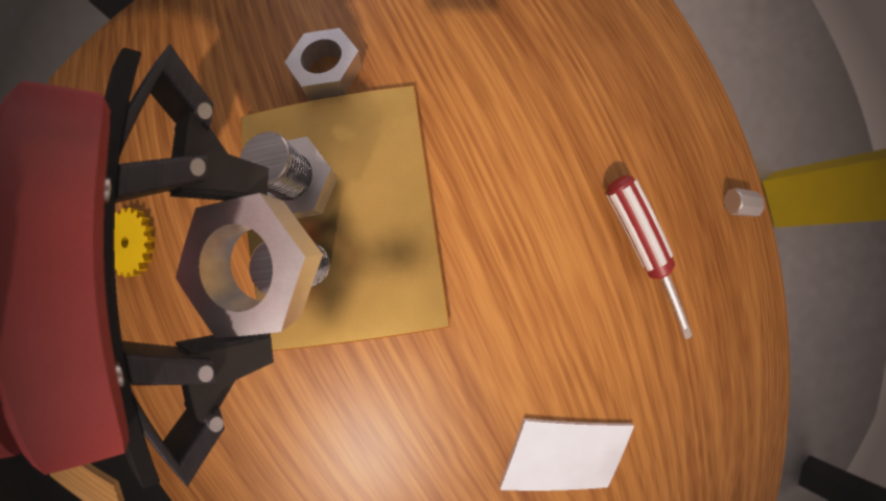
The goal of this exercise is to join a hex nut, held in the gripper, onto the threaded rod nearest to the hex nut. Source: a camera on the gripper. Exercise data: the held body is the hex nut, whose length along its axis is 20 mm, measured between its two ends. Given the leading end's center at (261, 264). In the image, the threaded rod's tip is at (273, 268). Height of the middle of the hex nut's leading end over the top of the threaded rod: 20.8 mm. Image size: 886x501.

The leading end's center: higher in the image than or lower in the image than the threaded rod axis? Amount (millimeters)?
Higher, 2.0 mm
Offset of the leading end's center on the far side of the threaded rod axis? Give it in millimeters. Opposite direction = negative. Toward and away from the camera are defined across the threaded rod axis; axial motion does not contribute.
-3.8
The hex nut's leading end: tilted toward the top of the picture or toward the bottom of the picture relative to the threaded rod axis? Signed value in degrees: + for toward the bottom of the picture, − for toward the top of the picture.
-2
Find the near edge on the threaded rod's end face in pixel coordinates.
(299, 265)
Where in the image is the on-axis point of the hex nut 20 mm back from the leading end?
(234, 268)
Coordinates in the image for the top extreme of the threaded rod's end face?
(271, 240)
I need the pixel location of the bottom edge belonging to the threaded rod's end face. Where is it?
(276, 295)
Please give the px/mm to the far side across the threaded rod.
2.3
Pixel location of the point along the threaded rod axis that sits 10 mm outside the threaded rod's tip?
(264, 269)
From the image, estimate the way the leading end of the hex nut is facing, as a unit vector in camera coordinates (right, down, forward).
[-0.11, -0.02, 0.99]
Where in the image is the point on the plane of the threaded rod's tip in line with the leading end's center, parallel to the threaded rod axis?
(281, 262)
